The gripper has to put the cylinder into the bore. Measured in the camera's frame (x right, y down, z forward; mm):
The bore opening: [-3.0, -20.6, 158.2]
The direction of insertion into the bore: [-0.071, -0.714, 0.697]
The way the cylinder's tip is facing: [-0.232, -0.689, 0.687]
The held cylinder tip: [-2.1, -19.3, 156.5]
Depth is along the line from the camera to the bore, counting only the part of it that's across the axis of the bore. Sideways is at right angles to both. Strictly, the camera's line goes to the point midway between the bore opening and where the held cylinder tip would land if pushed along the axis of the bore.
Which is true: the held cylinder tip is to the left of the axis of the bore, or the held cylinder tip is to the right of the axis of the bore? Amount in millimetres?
0.7 mm right
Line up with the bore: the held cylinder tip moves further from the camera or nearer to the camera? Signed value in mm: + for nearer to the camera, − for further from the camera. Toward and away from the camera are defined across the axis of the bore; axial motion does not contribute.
-0.2
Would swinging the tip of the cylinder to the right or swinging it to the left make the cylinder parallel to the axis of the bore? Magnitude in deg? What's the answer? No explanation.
9.4 degrees right
